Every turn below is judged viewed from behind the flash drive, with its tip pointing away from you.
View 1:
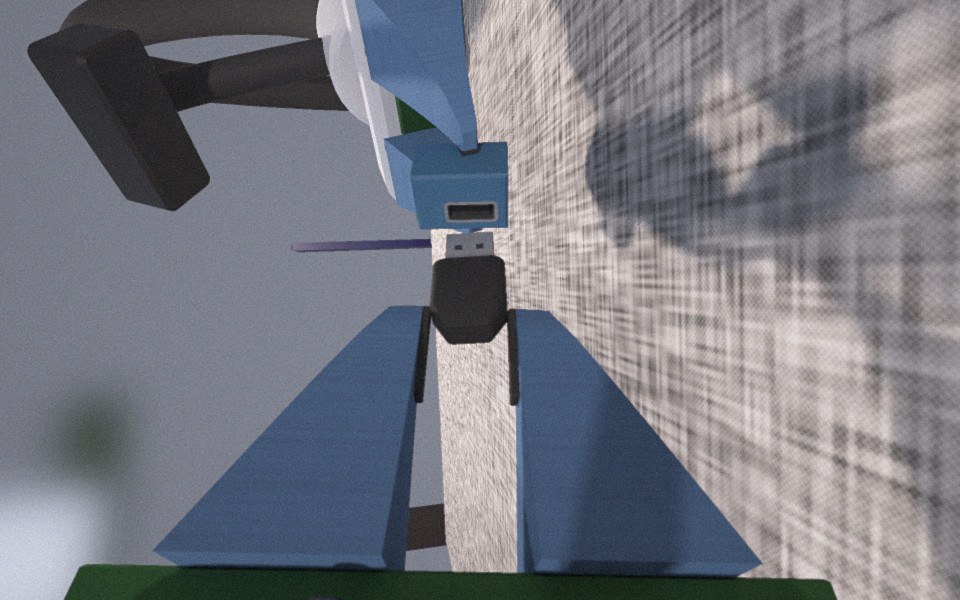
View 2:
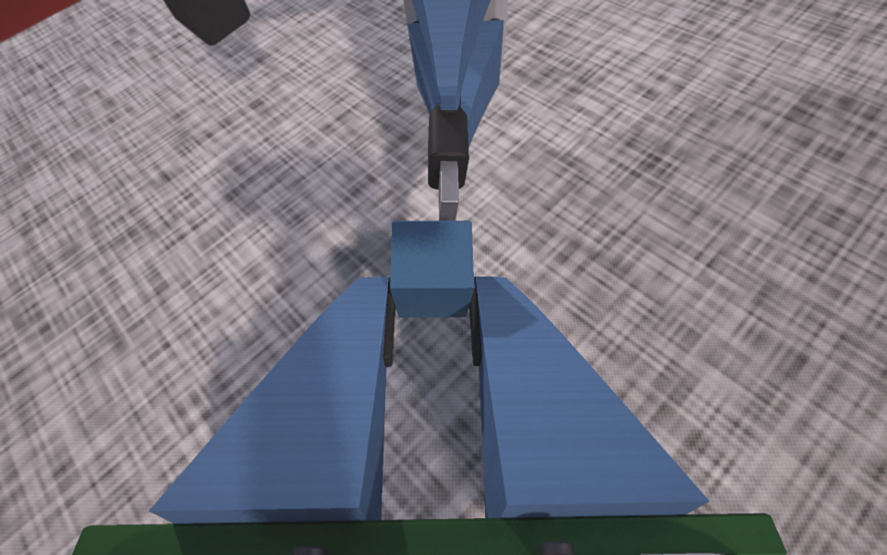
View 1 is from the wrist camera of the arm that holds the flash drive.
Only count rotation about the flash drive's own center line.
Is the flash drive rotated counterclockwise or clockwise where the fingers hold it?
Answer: counterclockwise
